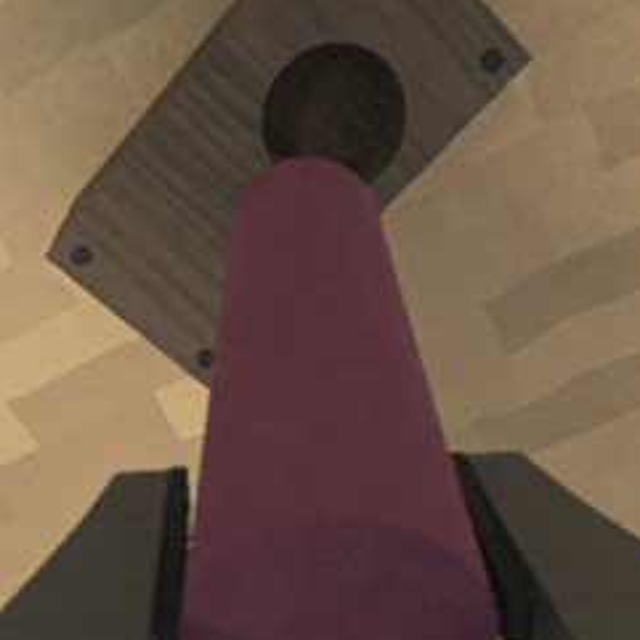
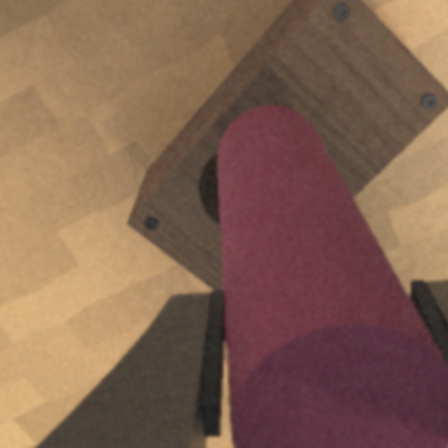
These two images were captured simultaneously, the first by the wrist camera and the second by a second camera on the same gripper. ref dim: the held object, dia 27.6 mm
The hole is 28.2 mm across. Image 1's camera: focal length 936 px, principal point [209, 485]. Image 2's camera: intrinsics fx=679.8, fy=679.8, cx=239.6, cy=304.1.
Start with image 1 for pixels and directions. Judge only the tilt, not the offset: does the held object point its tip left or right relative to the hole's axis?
right

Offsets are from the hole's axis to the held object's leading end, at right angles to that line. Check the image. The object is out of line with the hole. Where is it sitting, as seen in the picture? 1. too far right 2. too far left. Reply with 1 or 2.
2

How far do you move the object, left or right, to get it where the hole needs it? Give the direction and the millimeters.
6 mm right

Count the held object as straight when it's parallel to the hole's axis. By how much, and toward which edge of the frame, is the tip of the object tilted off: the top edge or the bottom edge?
3° toward the top edge

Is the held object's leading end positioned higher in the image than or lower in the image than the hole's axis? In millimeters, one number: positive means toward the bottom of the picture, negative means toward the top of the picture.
16

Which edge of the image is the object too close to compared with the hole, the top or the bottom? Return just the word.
bottom
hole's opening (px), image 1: [333, 121]
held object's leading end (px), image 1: [304, 233]
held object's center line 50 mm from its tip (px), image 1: [313, 349]
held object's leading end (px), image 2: [269, 158]
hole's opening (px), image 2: [245, 189]
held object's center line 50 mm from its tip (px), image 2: [290, 231]
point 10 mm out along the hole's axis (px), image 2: [245, 202]
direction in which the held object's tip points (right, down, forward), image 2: [-0.04, -0.48, 0.88]
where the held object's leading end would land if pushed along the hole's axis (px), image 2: [267, 136]
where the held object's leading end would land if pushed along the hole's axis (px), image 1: [296, 206]
